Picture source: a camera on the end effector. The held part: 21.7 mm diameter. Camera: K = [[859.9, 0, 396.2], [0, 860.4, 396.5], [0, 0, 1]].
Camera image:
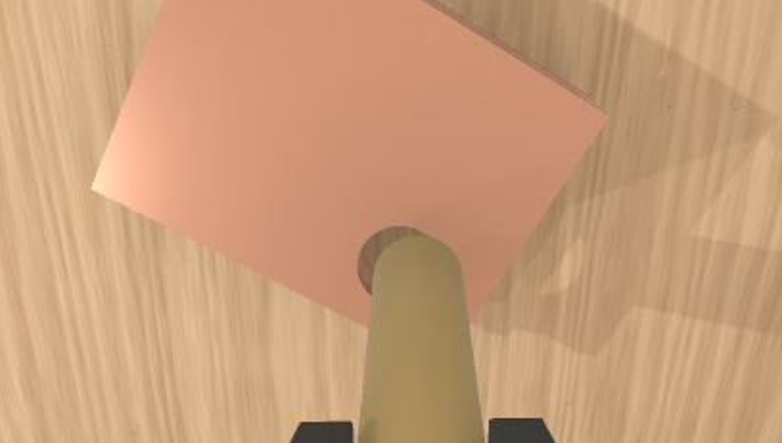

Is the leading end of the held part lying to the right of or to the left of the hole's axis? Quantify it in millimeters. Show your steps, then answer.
Tip at (417, 278), hole at (399, 267)
Gap along the axis ≈ 10.7 mm
Pushed straight in, it lands at (417, 261)
Its miss has a component of 17.6 px to the right
Scale that way ≈ 3.93 px/mm
Offset = 17.6 / 3.93 = 4.5 mm
Answer: 4.5 mm right
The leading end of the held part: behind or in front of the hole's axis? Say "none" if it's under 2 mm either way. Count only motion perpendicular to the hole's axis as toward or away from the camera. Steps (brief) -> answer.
Tip at (417, 278), hole at (399, 267)
Gap along the axis ≈ 10.7 mm
Pushed straight in, it lands at (417, 261)
Its miss has a component of 5.7 px toward the viewer
Scale that way ≈ 3.69 px/mm
Offset = 5.7 / 3.69 = 1.5 mm
Answer: none
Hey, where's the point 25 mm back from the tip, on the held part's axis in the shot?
(418, 322)
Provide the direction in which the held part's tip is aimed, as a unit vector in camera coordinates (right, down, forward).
[0.01, -0.51, 0.86]
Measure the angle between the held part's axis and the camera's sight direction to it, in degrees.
23
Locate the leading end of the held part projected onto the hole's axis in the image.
(399, 283)
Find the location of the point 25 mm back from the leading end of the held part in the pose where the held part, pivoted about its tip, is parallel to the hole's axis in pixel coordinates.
(418, 322)
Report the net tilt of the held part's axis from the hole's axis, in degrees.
0
